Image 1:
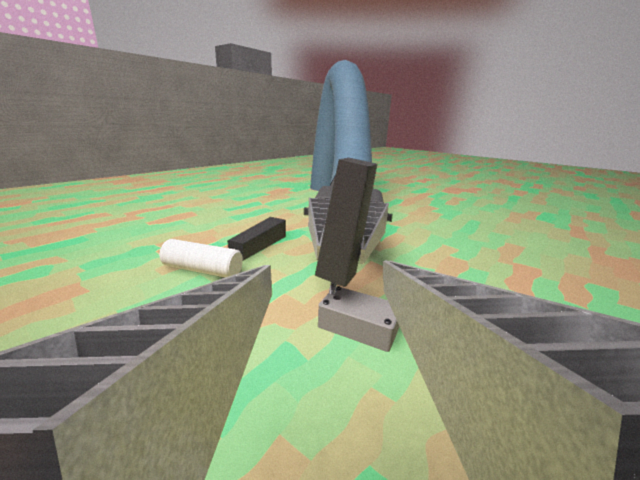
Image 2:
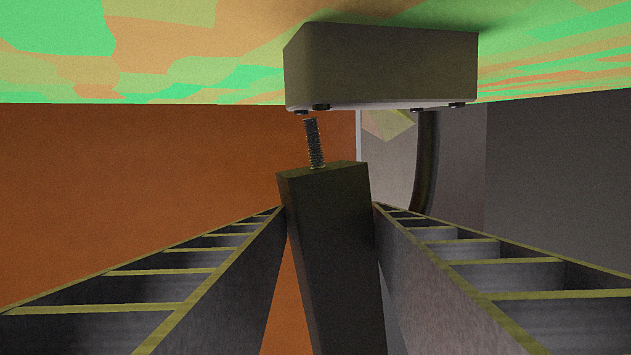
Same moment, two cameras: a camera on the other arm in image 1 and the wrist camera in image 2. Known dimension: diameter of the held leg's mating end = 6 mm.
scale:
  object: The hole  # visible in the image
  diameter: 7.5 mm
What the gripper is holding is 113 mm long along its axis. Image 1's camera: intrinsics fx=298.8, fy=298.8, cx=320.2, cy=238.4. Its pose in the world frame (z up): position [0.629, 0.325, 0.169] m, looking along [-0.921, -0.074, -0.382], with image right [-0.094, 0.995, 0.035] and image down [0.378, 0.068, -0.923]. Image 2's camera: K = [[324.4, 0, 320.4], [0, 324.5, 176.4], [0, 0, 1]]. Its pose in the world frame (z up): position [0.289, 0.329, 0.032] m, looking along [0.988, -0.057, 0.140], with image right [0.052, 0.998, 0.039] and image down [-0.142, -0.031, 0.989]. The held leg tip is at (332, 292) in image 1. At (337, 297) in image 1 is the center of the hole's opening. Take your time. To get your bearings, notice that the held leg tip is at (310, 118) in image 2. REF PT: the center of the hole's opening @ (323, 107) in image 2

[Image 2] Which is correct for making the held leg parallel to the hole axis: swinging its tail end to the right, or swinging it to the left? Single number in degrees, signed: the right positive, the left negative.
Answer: -7
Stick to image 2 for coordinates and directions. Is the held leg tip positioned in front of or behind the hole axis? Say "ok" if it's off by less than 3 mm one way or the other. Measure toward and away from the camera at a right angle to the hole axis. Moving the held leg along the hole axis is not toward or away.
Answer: ok
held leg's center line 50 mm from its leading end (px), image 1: (342, 240)
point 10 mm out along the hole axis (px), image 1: (338, 287)
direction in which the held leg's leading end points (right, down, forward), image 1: [-0.15, 0.91, 0.38]
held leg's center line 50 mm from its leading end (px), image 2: (331, 250)
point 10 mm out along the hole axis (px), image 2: (324, 135)
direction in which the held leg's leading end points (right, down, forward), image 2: [-0.16, -0.98, -0.13]
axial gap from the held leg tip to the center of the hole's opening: 3.6 mm
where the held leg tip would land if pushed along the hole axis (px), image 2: (309, 107)
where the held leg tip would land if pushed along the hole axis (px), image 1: (331, 296)
